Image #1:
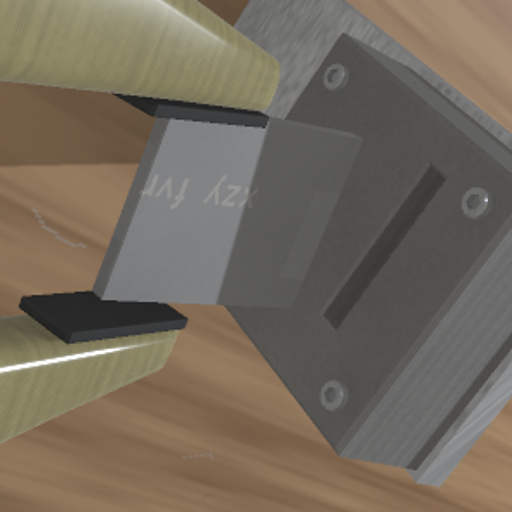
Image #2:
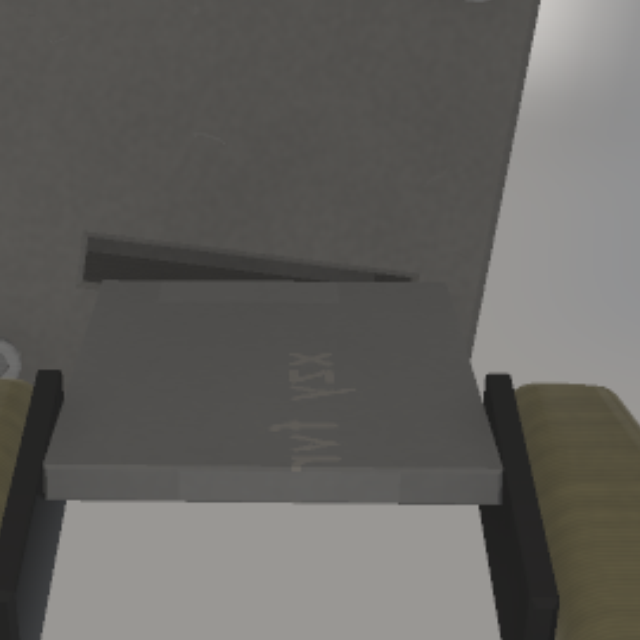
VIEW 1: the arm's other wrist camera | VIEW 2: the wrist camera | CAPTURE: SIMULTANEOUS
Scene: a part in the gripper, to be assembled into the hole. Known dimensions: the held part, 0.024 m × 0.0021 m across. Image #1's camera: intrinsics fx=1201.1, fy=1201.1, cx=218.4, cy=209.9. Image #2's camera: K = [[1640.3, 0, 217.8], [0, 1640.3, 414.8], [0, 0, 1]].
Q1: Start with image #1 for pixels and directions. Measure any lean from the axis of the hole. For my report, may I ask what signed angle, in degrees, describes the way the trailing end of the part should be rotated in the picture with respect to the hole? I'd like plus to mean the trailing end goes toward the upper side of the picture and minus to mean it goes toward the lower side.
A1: +9°
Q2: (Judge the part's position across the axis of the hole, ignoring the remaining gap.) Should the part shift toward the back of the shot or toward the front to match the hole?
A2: Toward the front
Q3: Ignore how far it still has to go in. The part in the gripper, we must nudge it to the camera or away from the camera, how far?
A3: To the camera, 1 mm.
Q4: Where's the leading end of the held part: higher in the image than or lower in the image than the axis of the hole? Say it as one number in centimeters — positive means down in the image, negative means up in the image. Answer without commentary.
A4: -0.1
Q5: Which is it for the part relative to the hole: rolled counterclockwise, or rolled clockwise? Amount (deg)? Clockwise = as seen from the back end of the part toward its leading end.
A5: counterclockwise, 9 degrees
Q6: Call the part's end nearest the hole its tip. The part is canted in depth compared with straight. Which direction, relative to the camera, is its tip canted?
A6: Away from the camera
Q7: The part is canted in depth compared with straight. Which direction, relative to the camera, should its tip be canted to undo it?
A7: Toward the camera
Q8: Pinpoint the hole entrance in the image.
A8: (380,248)
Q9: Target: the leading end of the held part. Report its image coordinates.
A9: (322,222)
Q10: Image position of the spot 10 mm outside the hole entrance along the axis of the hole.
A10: (331,230)
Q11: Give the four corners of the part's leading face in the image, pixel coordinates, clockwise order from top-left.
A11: (353,133), (364,139), (292,308), (282,300)
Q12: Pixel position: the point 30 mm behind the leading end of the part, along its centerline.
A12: (145,200)
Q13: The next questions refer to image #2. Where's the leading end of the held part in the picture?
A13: (273,294)
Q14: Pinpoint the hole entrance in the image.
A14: (249,280)
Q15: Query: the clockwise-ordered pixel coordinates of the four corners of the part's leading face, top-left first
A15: (103,279), (445,281), (444,310), (104,307)
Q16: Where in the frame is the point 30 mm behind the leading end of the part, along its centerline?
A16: (272,470)
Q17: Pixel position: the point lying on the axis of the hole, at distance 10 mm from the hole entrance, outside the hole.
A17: (267,309)
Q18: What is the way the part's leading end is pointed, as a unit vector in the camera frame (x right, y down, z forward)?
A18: [0.03, -0.38, 0.92]
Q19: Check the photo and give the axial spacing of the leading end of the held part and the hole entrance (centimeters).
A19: 1.1 cm
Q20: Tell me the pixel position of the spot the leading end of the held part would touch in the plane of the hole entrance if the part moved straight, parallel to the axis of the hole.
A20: (254,264)
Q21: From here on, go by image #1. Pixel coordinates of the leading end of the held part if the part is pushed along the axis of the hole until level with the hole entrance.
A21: (375,241)
